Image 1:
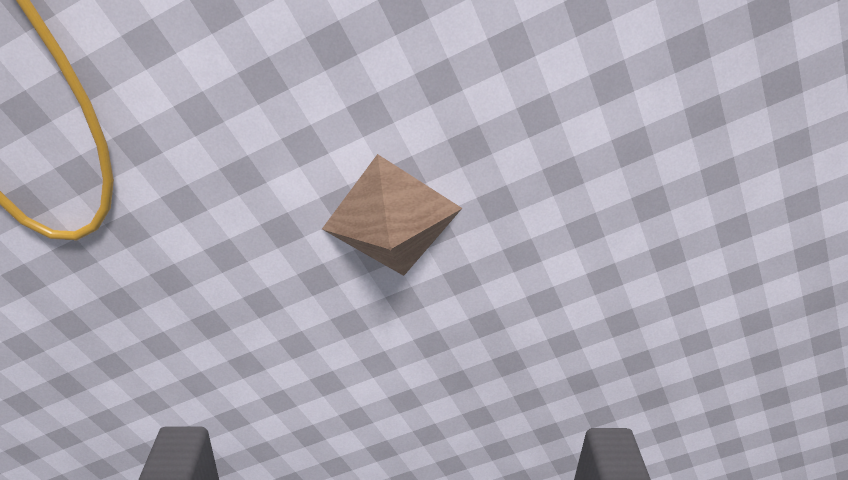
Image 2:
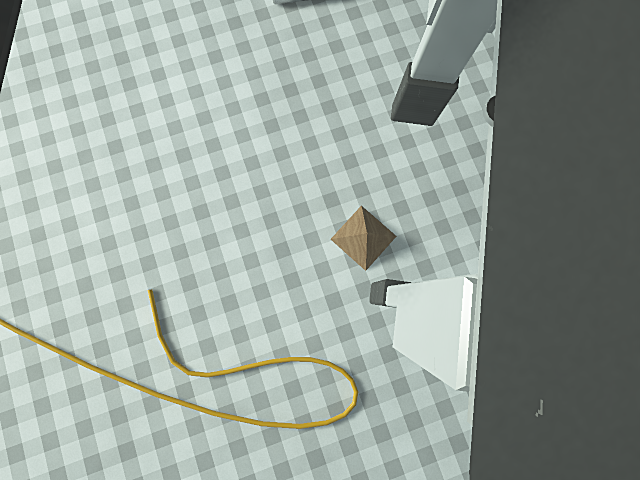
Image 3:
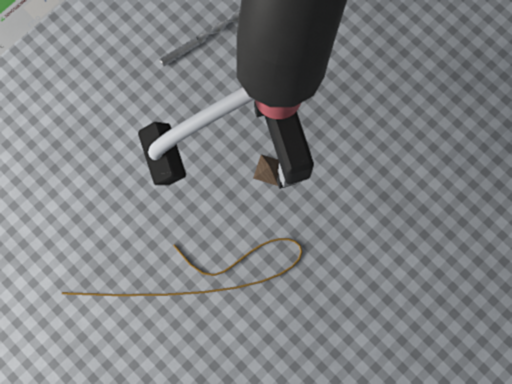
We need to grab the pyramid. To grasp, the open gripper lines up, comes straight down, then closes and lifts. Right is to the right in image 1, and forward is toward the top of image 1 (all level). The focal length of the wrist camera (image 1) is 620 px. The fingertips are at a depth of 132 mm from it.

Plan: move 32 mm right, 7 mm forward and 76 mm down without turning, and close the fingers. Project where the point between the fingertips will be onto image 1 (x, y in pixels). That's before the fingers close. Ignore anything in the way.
(504, 238)

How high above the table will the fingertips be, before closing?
12 mm

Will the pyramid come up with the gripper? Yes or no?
No

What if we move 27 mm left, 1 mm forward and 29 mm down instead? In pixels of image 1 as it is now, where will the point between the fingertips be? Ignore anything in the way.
(293, 360)

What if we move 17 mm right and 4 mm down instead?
(475, 442)

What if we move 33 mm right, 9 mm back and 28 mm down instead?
(528, 390)

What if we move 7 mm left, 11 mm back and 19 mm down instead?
(373, 422)

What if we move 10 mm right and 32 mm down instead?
(438, 354)

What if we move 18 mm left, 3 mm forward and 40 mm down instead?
(330, 328)

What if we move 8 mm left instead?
(361, 459)
